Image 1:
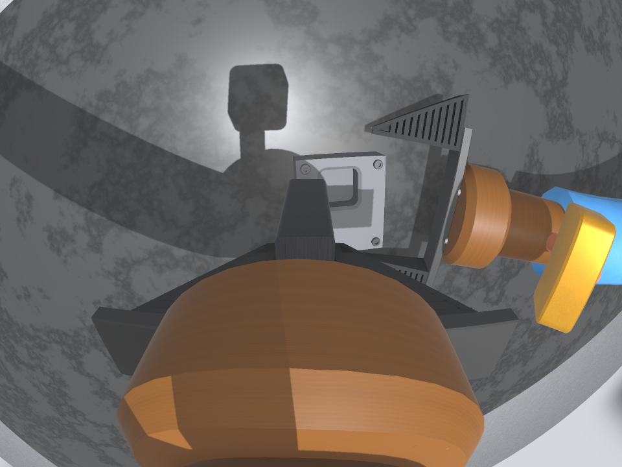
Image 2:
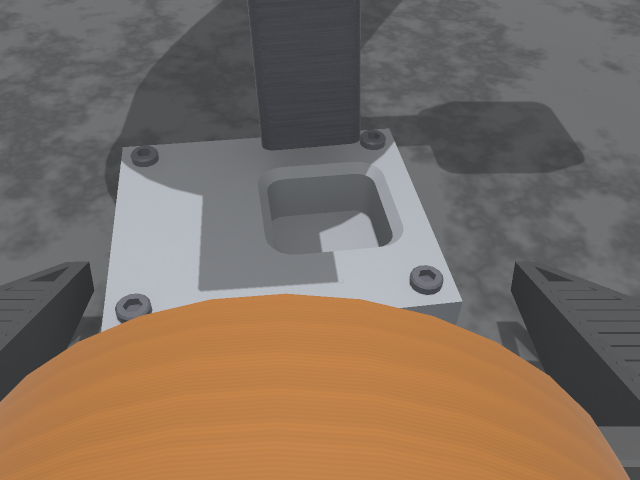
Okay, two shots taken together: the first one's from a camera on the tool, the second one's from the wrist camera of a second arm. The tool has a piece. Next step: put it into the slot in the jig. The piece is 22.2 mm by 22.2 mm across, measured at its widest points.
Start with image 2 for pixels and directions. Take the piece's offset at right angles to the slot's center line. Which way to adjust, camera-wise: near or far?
Near.

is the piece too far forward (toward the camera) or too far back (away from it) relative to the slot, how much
too far back, 21.3 mm

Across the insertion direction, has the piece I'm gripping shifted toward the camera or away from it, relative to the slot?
It has shifted away from the camera.

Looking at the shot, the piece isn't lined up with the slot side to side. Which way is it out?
Left

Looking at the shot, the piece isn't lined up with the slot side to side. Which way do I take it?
Right

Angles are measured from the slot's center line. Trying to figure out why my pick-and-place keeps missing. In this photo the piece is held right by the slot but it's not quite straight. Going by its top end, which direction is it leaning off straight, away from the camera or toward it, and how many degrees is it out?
Away from the camera, 8°

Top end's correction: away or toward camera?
toward

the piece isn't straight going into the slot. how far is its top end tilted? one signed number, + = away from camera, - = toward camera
+8°

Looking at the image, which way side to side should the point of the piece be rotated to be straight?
Left

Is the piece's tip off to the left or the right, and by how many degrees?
The right, 4°

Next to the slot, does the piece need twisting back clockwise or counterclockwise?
counterclockwise

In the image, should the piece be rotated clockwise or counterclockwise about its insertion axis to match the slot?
counterclockwise

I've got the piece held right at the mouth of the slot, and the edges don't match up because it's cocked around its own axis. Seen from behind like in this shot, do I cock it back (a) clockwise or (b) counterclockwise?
b
